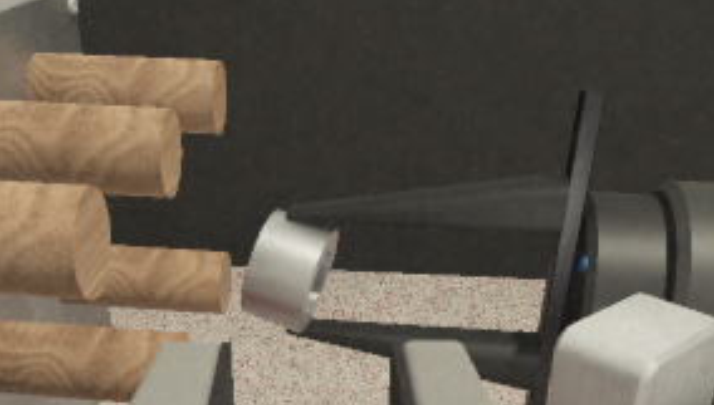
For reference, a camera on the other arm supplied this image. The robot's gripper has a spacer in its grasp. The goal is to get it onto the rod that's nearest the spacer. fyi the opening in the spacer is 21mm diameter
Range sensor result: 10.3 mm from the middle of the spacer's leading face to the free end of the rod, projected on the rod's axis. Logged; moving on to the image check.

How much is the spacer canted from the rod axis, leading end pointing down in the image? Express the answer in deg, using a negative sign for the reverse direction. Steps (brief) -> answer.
Leading end at (261, 261)
20 mm back along its center line: (317, 281)
If it were straight, that would be at (321, 265)
The difference has a component of 16.9 px down in the image
At about 3.07 px/mm, that's 16.9 / 3.07 = 5.5 mm
Its rear end leans asin(5.5 / 20) = 16° that way, so its leading end points up in the image
So: -16

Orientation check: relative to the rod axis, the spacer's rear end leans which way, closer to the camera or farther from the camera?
closer

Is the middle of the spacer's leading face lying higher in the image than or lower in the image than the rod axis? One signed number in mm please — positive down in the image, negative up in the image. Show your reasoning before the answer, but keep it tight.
Leading end at (261, 261), rod at (225, 283)
Gap along the axis ≈ 10.3 mm
Pushed straight on, it lands at (230, 259)
Its miss has a component of 24.3 px up in the image
Scale that way ≈ 3.07 px/mm
Offset = 24.3 / 3.07 = 7.9 mm
So: -7.9

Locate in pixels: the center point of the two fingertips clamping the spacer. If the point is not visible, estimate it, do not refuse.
(286, 271)

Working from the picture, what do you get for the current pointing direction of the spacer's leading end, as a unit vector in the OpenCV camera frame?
[-0.93, -0.35, 0.11]

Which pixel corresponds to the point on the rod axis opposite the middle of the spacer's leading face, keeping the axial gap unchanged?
(257, 285)
